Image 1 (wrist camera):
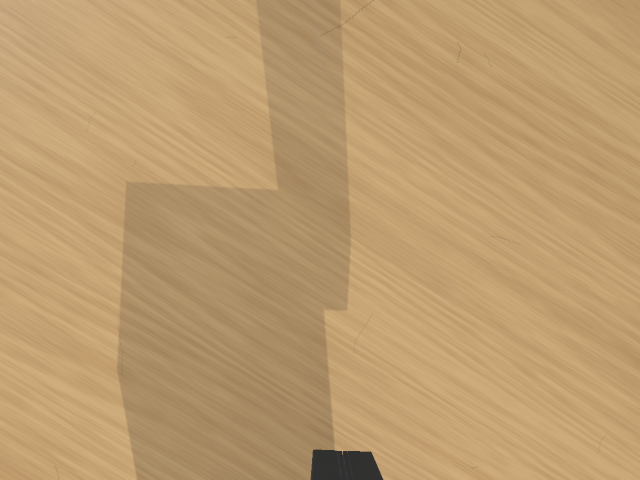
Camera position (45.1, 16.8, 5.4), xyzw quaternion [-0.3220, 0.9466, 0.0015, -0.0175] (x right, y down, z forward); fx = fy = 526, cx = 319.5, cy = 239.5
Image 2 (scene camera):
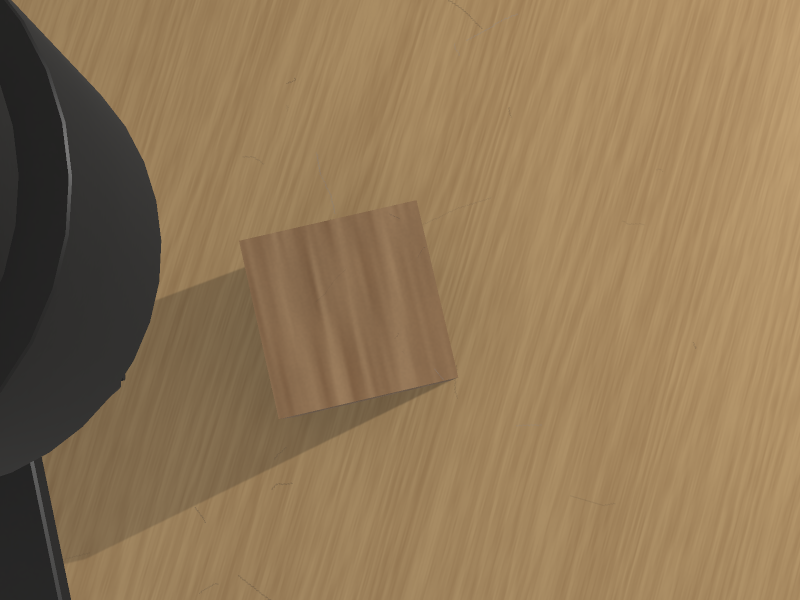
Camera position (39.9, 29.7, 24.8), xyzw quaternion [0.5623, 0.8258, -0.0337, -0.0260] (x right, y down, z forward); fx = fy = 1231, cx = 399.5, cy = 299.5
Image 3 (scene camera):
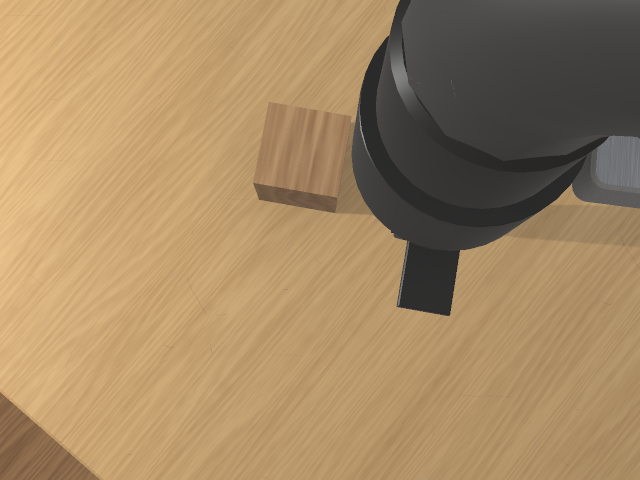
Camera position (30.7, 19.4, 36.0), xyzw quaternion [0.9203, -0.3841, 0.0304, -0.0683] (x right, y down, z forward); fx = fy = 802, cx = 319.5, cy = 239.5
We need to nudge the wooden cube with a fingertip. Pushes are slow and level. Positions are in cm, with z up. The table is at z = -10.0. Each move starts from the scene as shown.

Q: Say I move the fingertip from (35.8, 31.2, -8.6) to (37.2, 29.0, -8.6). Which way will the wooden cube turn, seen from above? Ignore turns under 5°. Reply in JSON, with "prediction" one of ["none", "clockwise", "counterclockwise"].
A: {"prediction": "none"}

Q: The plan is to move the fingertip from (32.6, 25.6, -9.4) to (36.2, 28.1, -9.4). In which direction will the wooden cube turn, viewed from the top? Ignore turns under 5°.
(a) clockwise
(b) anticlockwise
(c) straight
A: a

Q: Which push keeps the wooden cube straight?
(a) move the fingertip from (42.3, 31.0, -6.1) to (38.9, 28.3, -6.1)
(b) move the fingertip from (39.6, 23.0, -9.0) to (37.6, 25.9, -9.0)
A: (a)

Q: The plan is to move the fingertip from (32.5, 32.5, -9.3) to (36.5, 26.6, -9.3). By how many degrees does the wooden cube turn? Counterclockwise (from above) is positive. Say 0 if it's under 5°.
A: 36

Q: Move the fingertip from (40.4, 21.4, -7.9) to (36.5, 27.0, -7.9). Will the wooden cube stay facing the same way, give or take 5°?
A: No
